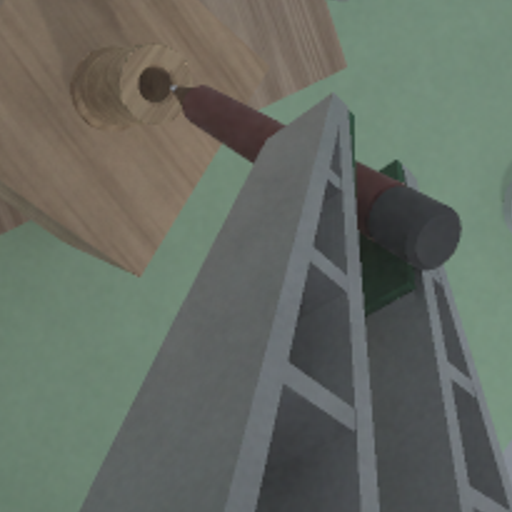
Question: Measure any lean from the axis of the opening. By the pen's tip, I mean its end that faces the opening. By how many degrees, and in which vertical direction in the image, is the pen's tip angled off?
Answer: 12° up
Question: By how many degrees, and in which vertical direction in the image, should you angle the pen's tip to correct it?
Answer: 12° down
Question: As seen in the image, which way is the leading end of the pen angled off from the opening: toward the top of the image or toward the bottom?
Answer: top
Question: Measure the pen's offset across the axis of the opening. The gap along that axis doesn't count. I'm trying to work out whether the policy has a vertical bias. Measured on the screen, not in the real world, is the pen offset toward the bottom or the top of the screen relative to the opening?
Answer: Bottom
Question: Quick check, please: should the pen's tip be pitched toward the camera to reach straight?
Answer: Yes
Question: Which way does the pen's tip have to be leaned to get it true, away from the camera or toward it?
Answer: Toward
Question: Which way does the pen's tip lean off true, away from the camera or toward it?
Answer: Away
